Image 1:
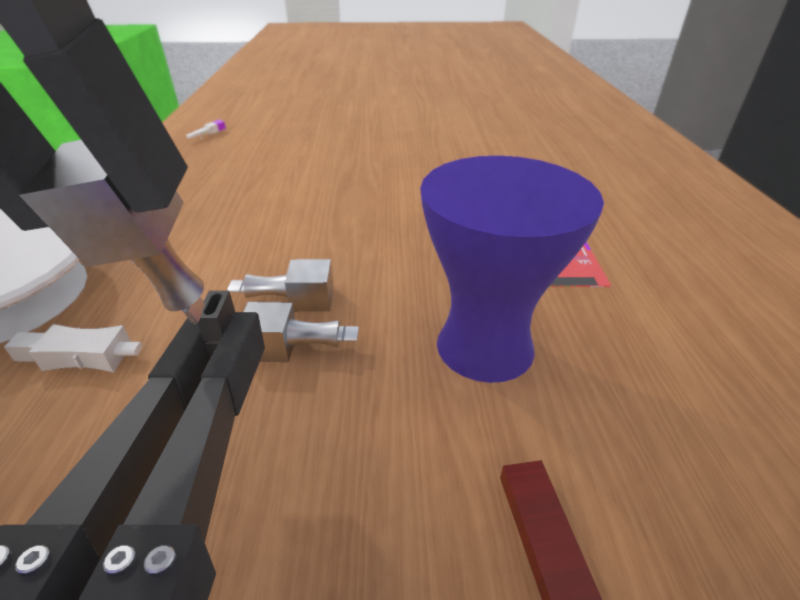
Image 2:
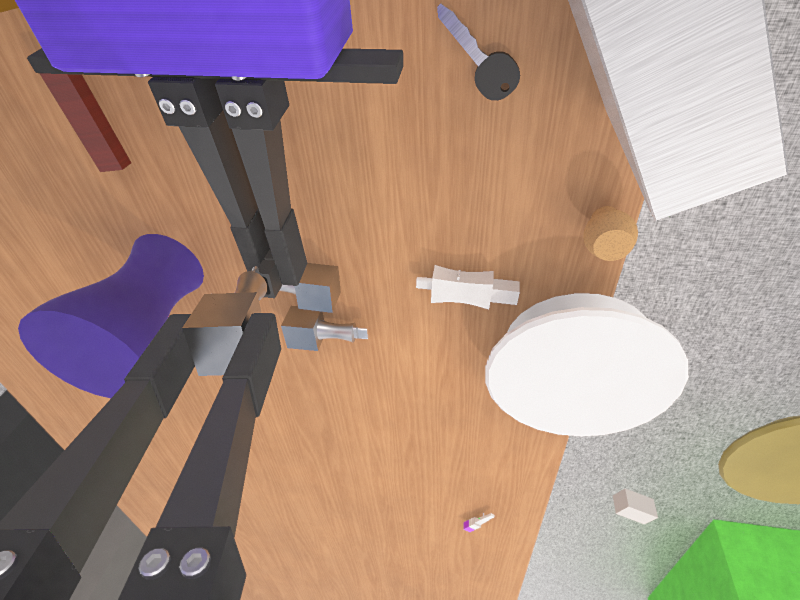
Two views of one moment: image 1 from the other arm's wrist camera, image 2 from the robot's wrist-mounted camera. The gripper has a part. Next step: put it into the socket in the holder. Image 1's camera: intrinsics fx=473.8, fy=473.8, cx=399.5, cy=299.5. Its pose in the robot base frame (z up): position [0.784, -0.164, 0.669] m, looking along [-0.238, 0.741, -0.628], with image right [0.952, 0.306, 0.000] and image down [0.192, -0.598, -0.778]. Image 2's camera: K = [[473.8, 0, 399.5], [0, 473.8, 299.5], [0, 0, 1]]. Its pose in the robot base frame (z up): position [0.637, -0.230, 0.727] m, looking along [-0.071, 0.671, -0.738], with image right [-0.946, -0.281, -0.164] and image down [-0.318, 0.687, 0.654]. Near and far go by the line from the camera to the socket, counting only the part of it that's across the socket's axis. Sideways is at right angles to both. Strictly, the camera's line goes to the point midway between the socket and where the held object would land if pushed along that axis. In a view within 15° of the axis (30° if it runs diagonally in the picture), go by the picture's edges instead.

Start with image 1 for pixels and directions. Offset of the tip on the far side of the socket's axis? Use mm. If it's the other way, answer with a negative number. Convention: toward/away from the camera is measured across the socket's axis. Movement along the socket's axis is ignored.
-8.6
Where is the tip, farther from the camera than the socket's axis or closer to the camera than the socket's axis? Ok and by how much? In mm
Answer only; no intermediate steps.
Closer, 8.6 mm
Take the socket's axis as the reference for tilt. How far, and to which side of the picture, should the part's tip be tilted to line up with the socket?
13° to the left
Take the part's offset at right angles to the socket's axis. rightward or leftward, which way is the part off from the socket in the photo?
leftward
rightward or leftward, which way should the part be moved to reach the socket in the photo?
rightward
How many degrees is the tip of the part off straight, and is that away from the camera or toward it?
3°, away from the camera
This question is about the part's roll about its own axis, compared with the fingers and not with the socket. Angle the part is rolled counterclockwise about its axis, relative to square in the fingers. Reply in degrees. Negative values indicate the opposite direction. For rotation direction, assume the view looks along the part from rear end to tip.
2
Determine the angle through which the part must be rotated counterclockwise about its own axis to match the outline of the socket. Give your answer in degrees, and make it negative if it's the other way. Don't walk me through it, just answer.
-2
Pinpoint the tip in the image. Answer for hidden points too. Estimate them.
x=198, y=313
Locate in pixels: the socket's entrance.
x=212, y=303
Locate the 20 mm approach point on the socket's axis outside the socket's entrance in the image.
x=197, y=255
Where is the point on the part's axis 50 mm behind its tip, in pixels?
x=99, y=182
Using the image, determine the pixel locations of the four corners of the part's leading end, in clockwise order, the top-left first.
x=199, y=303, x=205, y=302, x=198, y=323, x=192, y=324
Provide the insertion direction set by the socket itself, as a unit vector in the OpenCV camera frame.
[0.00, 0.77, 0.63]
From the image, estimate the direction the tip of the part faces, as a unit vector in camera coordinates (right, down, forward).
[0.17, 0.66, 0.73]
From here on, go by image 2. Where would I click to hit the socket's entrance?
x=264, y=285
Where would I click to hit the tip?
x=257, y=275
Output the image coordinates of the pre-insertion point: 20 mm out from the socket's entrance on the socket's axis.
x=248, y=313
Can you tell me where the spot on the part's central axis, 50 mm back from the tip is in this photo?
x=224, y=341
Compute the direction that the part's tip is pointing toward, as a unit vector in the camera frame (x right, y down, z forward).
[-0.01, -0.53, 0.85]
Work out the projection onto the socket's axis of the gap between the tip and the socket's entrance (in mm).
4.3 mm
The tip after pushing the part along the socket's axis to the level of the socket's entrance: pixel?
x=261, y=269
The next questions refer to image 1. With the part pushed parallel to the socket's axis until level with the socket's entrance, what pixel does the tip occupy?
x=202, y=323
